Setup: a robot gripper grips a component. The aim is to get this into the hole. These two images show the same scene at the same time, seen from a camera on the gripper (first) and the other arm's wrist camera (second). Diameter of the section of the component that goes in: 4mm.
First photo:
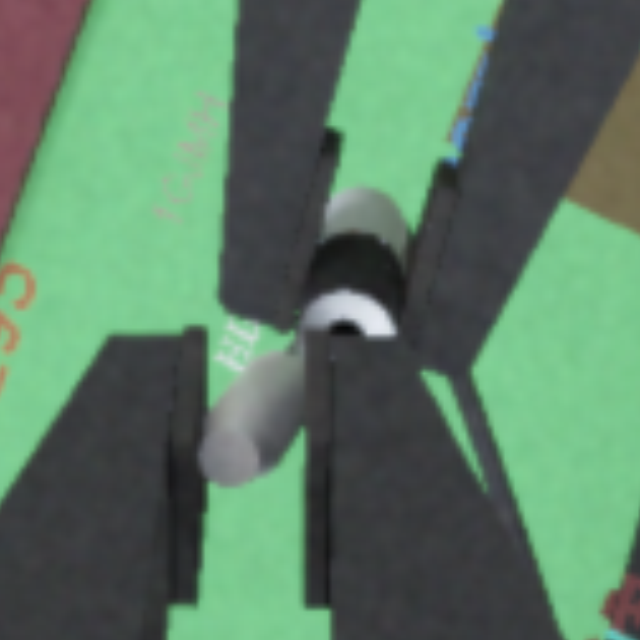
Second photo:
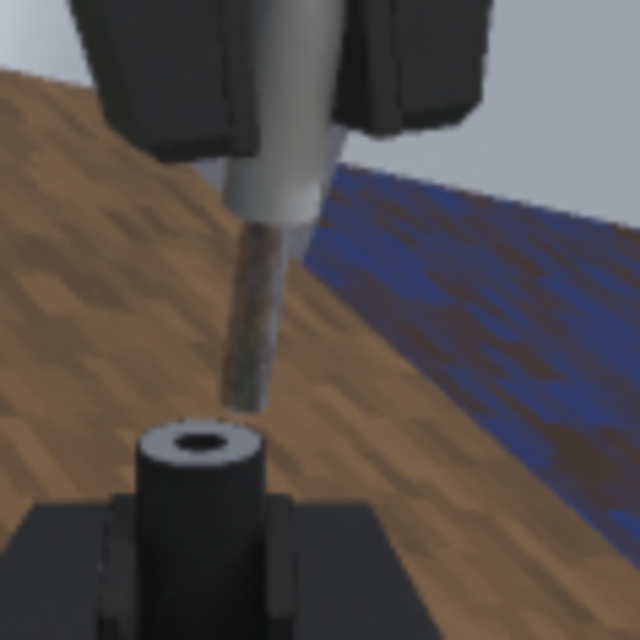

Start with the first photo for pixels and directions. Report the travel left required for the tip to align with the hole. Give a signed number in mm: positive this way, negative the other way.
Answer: -3.5
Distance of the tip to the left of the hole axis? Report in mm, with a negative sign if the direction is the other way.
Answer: 3.5
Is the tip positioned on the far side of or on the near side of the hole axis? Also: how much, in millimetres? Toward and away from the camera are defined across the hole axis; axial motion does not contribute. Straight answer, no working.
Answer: far side, 0.9 mm
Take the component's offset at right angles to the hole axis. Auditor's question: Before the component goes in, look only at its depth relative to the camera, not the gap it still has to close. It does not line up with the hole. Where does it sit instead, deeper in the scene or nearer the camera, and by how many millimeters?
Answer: Deeper in the scene, 0.9 mm
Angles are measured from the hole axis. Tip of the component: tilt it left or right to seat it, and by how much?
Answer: Left by 6°
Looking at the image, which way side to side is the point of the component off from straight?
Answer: Right
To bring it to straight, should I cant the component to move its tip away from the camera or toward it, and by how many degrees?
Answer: Tip toward the camera, 8°
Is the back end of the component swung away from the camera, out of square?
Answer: No
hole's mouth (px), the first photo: (345, 338)
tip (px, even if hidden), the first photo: (308, 350)
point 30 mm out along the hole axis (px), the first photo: (326, 459)
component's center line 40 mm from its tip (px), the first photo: (232, 453)
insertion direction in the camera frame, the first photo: [0.09, -0.20, 0.98]
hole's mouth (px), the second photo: (200, 442)
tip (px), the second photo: (241, 408)
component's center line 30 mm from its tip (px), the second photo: (288, 61)
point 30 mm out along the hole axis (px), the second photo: (197, 82)
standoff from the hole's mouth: 2.5 mm
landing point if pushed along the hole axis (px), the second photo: (241, 437)
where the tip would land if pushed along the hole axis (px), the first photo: (310, 341)
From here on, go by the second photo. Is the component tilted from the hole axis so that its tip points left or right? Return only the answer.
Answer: left
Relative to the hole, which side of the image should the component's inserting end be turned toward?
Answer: Right
